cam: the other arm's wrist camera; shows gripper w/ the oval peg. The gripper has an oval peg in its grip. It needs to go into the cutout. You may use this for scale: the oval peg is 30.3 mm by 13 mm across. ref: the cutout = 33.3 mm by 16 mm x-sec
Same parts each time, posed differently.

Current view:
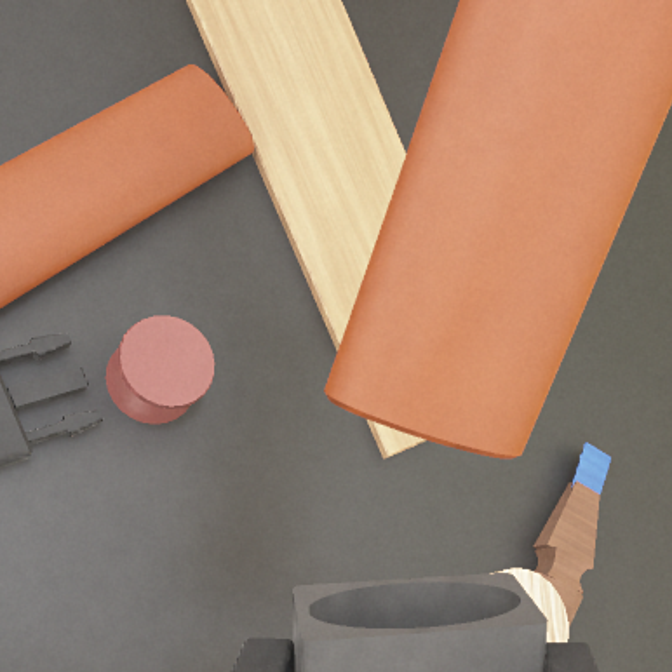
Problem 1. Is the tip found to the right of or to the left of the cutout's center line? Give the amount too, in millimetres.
Right, 0.3 mm
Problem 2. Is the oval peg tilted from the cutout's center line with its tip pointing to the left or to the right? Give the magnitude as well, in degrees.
Left, 19 deg
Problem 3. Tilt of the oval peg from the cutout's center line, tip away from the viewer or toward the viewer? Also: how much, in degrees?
0 deg
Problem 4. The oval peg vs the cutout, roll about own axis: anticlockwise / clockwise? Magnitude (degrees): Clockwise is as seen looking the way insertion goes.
0 deg
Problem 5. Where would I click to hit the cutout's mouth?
x=416, y=603
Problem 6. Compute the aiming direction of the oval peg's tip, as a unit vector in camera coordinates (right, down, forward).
[-0.35, 0.89, 0.30]
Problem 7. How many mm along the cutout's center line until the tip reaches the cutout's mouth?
28.4 mm

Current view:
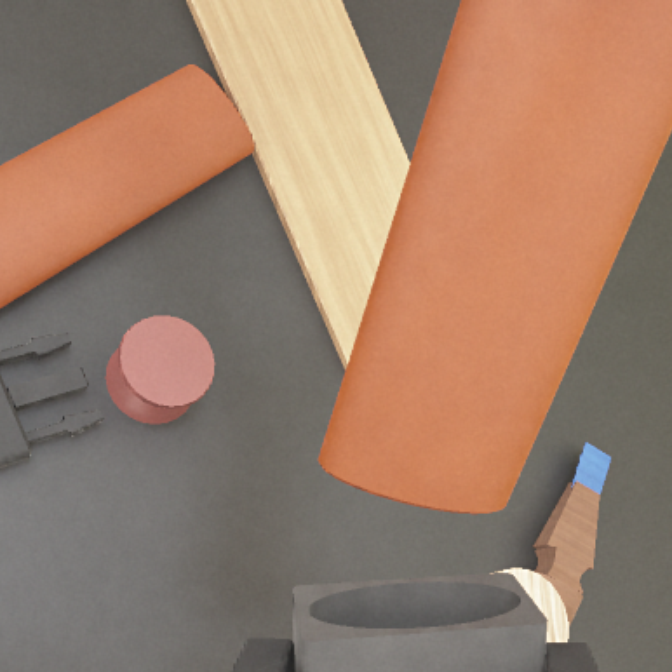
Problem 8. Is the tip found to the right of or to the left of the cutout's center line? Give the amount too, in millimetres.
Left, 1.1 mm
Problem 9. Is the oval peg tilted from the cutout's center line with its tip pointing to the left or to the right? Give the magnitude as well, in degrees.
Left, 17 deg
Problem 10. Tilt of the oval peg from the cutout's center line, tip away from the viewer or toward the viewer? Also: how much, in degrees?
Away, 11 deg
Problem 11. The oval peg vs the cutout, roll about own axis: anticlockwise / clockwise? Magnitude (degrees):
Clockwise, 3 deg
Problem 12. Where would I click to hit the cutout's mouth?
x=416, y=603
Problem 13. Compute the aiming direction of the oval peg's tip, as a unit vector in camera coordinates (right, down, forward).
[-0.32, 0.82, 0.48]
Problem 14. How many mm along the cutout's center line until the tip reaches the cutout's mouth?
17.3 mm

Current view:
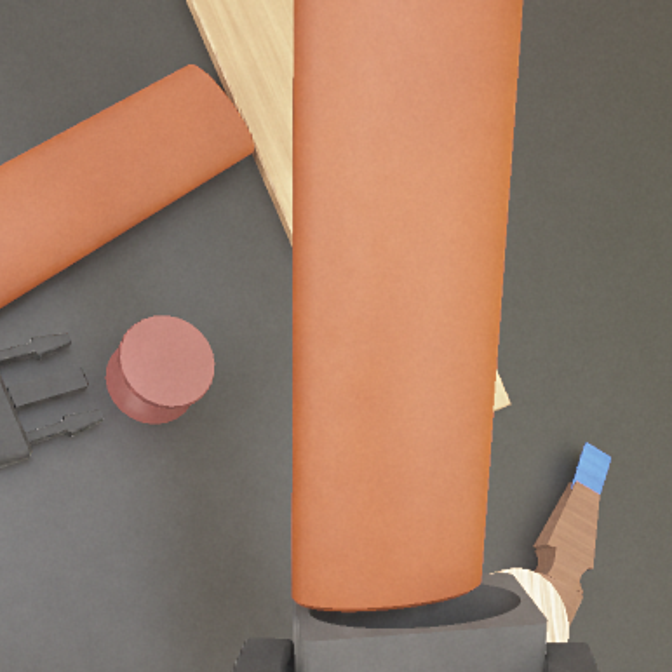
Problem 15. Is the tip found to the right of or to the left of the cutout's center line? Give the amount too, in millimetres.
Left, 4.2 mm
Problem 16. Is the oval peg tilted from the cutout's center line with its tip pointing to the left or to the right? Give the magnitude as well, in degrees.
Left, 1 deg
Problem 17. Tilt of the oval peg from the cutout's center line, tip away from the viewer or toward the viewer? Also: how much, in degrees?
Toward, 1 deg
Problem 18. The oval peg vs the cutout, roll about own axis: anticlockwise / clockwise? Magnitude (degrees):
Anticlockwise, 9 deg
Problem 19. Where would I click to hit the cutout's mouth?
x=416, y=603
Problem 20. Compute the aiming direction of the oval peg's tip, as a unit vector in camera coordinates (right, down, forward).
[-0.05, 0.95, 0.31]
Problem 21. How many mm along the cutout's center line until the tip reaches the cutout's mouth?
1.6 mm

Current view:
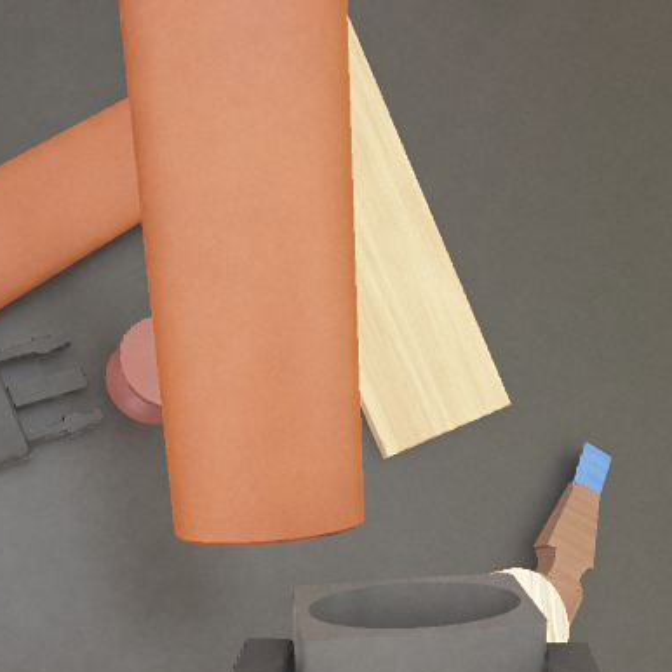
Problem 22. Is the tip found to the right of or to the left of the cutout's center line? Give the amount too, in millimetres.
Left, 22.7 mm
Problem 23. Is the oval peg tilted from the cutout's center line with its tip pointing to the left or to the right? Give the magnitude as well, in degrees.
Right, 2 deg
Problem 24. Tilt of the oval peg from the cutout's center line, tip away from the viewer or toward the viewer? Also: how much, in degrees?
0 deg
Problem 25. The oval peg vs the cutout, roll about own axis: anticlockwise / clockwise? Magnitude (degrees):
0 deg
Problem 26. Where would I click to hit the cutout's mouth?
x=416, y=603
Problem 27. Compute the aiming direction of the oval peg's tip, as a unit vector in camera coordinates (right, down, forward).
[0.01, 0.94, 0.33]
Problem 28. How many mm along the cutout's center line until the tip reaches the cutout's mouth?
7.2 mm

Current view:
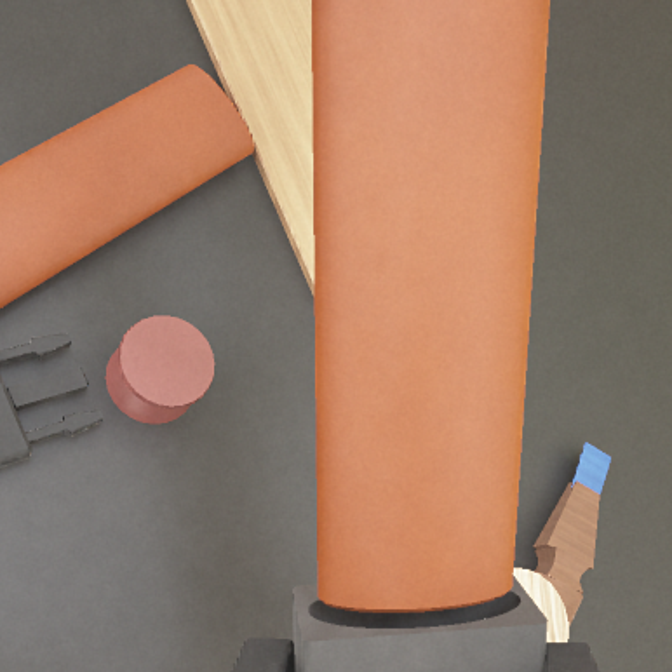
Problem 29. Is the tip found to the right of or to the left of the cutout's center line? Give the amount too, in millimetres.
0.0 mm
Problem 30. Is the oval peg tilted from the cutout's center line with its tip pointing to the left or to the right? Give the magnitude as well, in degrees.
0 deg
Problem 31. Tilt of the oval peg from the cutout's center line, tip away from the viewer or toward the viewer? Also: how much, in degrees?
0 deg
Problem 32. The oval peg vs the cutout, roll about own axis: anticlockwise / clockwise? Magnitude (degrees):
0 deg
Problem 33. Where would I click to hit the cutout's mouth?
x=416, y=603
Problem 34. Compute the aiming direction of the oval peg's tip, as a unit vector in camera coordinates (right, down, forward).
[-0.03, 0.95, 0.33]
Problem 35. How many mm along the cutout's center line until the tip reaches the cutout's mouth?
1.4 mm

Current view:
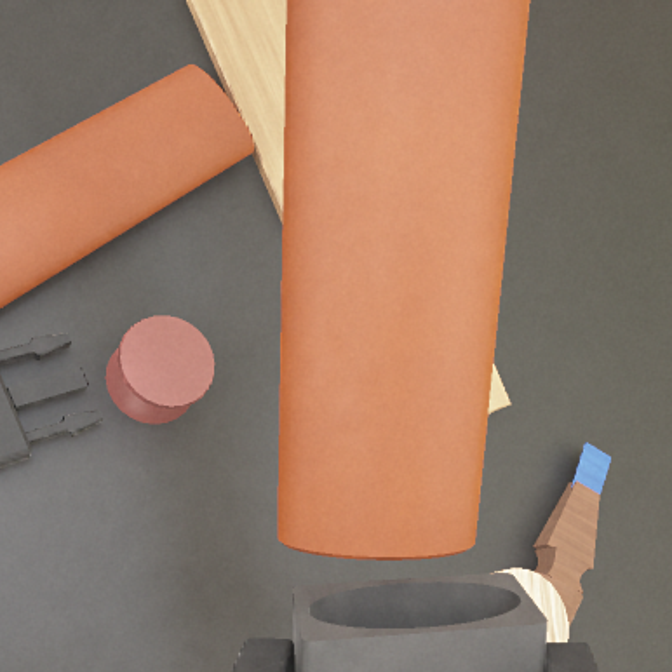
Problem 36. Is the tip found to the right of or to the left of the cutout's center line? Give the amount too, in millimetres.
Left, 6.2 mm
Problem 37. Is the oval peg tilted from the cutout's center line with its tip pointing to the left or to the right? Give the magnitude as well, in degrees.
Left, 3 deg
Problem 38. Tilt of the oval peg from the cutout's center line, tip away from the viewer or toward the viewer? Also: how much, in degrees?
Away, 2 deg
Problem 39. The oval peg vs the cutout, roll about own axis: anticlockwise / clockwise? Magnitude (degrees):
Clockwise, 6 deg
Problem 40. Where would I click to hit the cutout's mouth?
x=416, y=603
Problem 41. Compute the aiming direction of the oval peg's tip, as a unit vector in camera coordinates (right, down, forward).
[-0.07, 0.93, 0.36]
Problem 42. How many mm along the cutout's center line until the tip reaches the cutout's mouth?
8.7 mm
